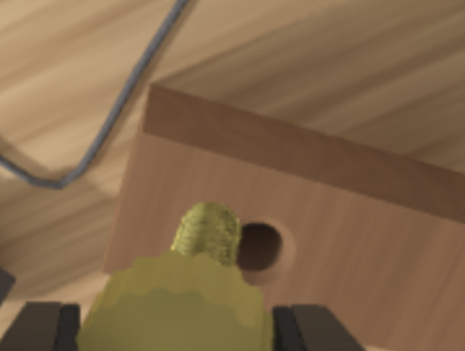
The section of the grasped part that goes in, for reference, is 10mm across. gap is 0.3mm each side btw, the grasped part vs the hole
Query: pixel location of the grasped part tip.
(210, 228)
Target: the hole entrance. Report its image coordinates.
(256, 251)
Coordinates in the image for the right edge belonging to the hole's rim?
(284, 248)
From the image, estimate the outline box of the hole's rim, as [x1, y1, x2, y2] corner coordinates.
[228, 226, 284, 276]
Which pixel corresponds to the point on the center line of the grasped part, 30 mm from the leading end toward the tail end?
(186, 317)
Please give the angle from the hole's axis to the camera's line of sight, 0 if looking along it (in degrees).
25°
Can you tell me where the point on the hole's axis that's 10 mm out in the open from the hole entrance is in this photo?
(261, 275)
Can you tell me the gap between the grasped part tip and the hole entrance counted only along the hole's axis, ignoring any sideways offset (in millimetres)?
19.2 mm
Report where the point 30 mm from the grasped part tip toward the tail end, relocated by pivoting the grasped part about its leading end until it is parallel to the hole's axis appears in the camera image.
(216, 318)
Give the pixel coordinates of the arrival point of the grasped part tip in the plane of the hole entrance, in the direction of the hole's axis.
(208, 187)
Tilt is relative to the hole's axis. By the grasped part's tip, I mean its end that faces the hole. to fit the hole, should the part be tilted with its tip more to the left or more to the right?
left
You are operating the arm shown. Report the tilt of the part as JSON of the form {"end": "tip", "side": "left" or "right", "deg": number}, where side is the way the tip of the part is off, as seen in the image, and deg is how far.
{"end": "tip", "side": "right", "deg": 7}
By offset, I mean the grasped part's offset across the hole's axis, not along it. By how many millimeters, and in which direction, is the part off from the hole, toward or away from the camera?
14.3 mm toward the camera
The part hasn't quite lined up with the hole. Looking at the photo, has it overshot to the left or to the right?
It has overshot to the left.
